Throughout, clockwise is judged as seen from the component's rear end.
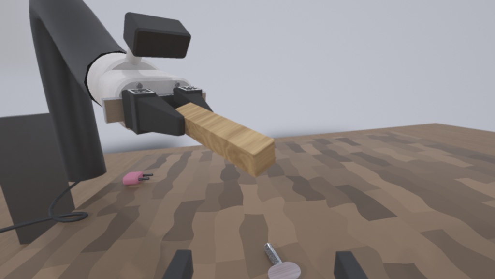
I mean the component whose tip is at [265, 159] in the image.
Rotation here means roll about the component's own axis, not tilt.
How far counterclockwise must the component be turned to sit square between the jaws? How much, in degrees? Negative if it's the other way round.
17
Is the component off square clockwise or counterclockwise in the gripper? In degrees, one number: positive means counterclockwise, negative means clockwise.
-17
